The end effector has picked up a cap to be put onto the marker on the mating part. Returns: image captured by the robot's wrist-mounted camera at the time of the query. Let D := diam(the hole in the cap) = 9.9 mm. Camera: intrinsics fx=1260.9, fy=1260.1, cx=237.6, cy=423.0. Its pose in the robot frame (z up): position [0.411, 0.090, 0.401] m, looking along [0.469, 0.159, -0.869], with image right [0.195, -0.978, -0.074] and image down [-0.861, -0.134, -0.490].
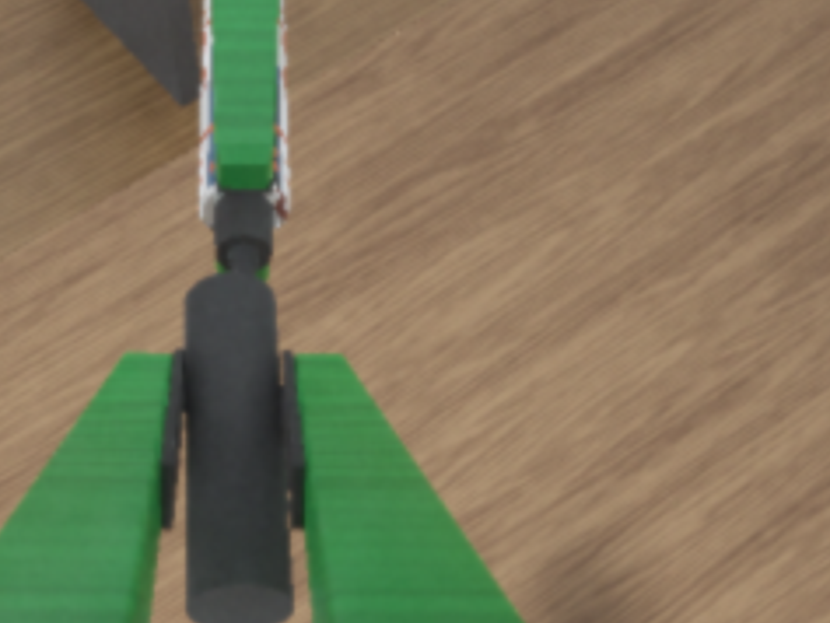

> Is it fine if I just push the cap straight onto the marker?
Not yet. Move the cap 1.8 mm right. Then slide it straight on.
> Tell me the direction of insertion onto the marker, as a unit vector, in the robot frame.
[0.98, 0.20, -0.07]
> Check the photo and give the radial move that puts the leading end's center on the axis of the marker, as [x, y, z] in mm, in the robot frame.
[0.3, -1.7, -0.2]
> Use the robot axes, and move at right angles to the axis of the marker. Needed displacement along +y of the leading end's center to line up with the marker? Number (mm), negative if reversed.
-1.7
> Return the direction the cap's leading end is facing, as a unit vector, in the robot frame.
[0.97, 0.23, -0.09]
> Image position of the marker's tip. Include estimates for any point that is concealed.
[243, 284]
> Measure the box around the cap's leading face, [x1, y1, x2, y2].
[184, 270, 275, 329]
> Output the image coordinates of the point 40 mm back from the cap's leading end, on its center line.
[239, 571]
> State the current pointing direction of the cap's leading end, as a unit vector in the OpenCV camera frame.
[-0.03, -0.82, 0.57]
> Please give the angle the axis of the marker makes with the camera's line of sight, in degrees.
50°
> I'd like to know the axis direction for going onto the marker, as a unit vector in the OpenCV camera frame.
[0.00, -0.83, 0.55]
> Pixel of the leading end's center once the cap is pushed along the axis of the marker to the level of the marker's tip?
[230, 283]
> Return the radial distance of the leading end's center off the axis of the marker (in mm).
1.8 mm
